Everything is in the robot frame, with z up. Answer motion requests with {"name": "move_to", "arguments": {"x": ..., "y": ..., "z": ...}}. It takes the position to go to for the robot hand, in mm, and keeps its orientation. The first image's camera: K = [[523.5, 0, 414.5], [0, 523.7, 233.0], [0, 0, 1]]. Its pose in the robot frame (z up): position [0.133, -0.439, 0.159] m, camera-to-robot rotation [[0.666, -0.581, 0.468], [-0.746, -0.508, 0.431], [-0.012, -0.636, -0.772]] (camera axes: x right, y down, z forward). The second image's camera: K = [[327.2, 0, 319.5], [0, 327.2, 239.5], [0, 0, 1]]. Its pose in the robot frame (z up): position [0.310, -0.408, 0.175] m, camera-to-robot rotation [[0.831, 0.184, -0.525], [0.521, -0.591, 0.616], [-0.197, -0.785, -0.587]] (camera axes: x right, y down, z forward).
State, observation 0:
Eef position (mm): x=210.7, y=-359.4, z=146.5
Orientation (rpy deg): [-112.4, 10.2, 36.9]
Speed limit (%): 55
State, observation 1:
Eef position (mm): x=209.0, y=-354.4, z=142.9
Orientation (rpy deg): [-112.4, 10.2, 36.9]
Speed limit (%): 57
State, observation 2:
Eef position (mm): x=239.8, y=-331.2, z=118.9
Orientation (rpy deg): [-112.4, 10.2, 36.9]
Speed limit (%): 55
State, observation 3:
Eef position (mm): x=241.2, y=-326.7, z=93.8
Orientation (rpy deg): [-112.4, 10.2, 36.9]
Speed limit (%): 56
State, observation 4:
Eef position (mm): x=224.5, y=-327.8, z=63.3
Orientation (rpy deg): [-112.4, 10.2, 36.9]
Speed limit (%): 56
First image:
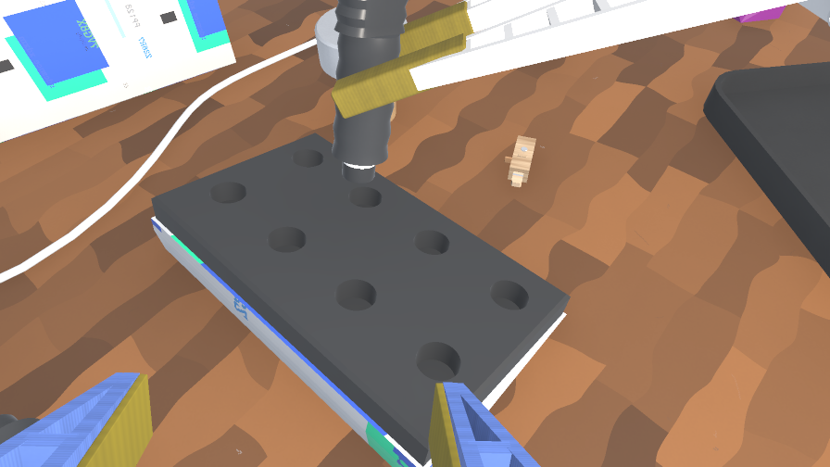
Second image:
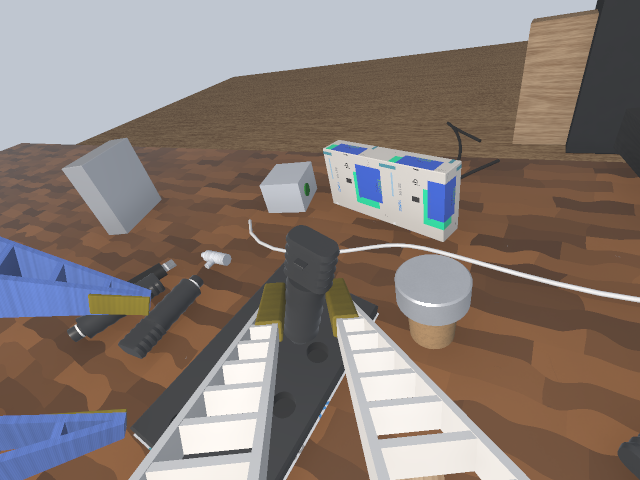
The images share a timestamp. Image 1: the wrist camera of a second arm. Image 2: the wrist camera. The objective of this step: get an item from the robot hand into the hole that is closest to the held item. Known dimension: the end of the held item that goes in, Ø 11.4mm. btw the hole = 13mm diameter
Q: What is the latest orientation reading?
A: [-112.4, 10.2, 36.9]
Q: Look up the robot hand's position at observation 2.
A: x=239.8, y=-331.2, z=118.9
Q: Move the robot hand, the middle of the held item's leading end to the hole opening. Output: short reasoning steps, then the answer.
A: Now at x=224.5, y=-327.8, z=63.3
Move by x=5.2, y=3.7, z=-17.5
x: 224.5 + 5.2 = 229.7
y: -327.8 + 3.7 = -324.1
z: 63.3 - 17.5 = 45.8
Answer: {"name": "move_to", "arguments": {"x": 229.7, "y": -324.1, "z": 45.8}}
